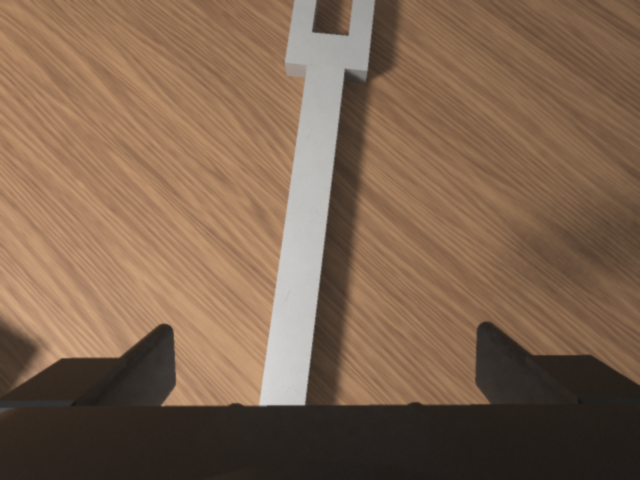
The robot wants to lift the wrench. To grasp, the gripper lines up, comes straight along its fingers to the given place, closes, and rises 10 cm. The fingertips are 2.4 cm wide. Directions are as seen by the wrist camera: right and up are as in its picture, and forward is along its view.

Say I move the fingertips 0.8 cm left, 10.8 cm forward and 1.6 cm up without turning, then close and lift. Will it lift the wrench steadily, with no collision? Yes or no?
No

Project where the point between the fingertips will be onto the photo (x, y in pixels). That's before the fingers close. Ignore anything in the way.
(309, 280)

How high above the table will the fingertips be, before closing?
1.1 cm

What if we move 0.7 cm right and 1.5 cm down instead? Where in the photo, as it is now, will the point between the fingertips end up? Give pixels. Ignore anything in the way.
(345, 400)

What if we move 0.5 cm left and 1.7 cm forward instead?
(310, 344)

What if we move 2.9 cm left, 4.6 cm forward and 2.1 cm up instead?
(256, 280)

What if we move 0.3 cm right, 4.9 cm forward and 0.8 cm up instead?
(331, 310)
